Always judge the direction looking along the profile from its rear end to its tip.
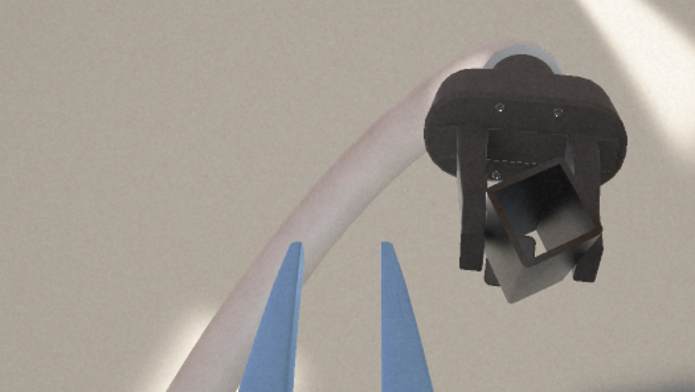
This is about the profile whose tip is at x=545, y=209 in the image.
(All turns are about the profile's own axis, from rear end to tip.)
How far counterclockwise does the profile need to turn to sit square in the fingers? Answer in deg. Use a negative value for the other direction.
30
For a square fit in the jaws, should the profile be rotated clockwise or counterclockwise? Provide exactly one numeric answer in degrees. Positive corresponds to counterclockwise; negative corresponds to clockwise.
30
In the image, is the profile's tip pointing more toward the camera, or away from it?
Toward
